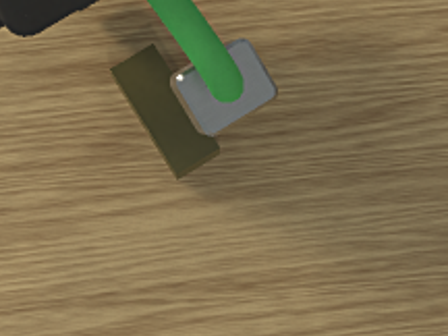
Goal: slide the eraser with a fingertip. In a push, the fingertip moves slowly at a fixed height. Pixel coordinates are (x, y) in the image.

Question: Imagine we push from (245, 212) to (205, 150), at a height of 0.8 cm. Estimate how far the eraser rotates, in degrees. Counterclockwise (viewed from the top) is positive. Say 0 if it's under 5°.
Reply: 0
